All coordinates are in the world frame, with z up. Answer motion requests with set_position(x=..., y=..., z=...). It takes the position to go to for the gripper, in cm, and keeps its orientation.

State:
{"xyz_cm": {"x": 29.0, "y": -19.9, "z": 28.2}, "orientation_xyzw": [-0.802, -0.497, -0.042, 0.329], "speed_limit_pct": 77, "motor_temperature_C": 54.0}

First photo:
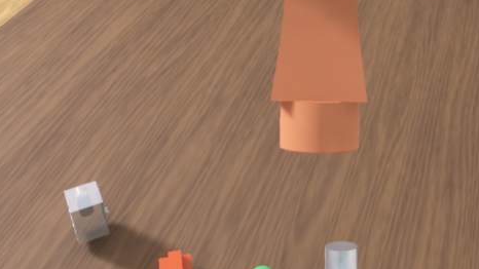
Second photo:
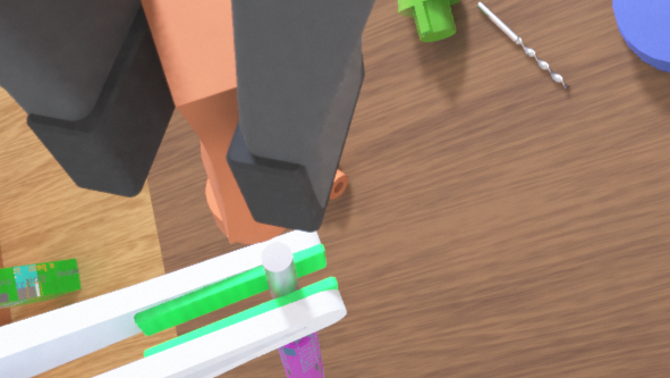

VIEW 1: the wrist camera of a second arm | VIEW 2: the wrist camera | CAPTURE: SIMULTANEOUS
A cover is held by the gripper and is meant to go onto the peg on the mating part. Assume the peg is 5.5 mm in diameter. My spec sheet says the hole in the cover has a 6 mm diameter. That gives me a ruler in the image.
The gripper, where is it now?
{"x": 29.0, "y": -19.9, "z": 28.2}
